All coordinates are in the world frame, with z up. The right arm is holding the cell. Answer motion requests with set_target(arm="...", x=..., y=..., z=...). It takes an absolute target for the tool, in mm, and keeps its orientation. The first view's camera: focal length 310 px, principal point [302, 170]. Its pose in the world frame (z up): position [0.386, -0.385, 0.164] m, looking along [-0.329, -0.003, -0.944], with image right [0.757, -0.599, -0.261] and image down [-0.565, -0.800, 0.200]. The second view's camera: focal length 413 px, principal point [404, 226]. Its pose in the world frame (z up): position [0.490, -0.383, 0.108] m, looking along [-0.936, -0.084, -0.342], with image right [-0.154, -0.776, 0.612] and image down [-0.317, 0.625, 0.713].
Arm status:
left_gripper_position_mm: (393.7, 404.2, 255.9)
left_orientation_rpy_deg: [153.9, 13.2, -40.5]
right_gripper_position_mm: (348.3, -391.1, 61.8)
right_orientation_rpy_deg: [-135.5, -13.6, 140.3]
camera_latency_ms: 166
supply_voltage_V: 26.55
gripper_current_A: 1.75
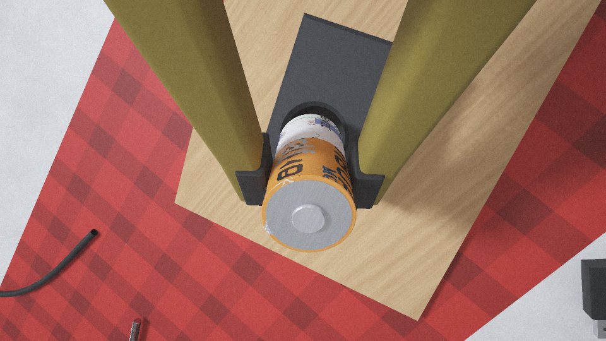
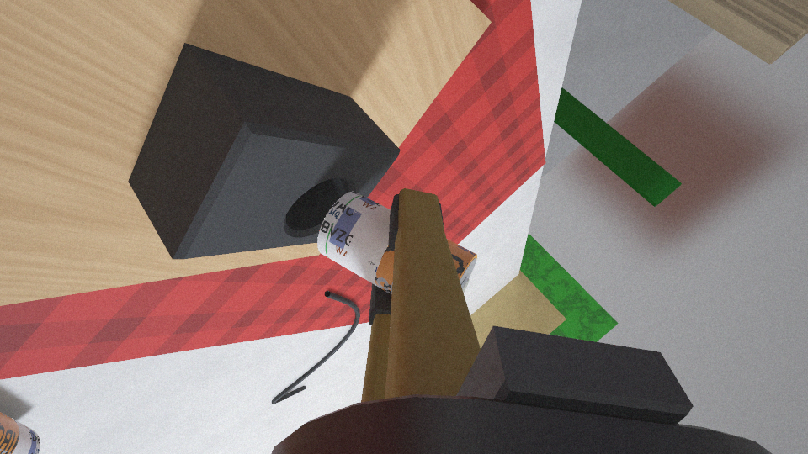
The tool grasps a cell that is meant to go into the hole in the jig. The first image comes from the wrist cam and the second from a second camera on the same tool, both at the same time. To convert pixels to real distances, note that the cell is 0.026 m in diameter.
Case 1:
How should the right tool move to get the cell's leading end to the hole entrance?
set_target(arm="right", x=348.6, y=-389.1, z=52.6)

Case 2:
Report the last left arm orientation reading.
[153.9, 13.2, -40.5]
